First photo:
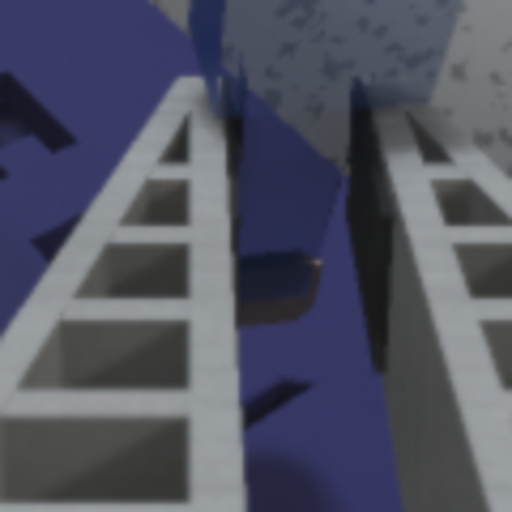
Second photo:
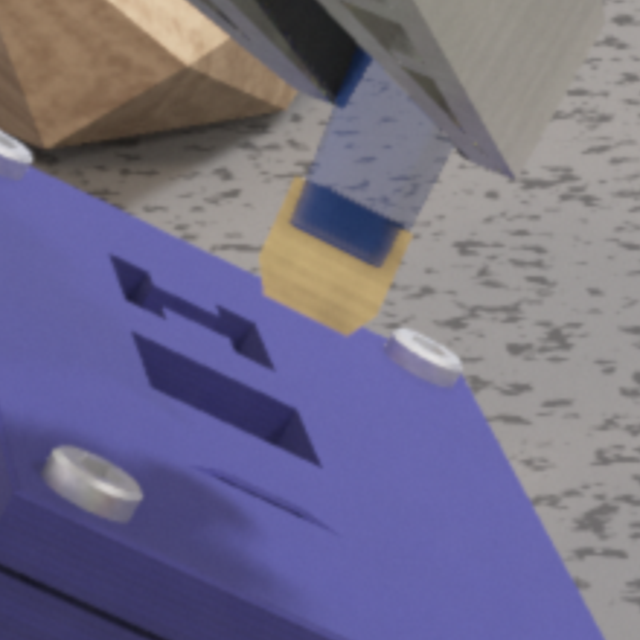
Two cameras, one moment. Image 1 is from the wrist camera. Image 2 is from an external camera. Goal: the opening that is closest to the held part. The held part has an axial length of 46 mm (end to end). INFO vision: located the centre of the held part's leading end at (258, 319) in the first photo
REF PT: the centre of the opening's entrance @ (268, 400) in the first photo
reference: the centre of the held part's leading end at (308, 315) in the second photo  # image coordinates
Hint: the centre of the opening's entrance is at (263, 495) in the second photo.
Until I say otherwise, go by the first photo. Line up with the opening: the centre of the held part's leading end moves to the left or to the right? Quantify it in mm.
3.2 mm right
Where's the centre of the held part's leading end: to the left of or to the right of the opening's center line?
Left
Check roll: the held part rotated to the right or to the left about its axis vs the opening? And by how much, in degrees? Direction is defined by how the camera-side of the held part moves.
30 degrees left
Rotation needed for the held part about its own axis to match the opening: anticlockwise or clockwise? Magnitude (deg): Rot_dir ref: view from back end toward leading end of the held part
30 degrees anticlockwise
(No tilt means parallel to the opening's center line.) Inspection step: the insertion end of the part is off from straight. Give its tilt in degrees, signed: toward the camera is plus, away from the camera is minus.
-2°
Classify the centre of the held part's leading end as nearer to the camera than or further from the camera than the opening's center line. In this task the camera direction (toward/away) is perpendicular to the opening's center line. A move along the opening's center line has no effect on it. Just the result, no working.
Nearer
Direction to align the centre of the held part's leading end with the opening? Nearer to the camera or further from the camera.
Further
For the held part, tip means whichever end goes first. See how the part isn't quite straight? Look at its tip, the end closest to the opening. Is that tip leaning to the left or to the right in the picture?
Right
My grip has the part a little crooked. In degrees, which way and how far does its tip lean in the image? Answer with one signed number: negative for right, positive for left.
-4°
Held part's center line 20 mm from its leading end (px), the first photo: (286, 170)
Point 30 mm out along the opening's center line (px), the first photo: (340, 187)
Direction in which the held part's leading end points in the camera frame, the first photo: [-0.09, 0.69, 0.72]
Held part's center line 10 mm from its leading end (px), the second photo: (367, 183)
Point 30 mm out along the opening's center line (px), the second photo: (474, 117)
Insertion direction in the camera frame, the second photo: [-0.49, 0.87, 0.08]
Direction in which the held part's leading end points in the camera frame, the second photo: [-0.42, 0.91, 0.07]
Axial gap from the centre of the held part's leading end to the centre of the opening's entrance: 12.3 mm
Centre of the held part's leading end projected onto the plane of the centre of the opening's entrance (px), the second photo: (222, 468)
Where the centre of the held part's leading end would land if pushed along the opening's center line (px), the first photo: (232, 400)
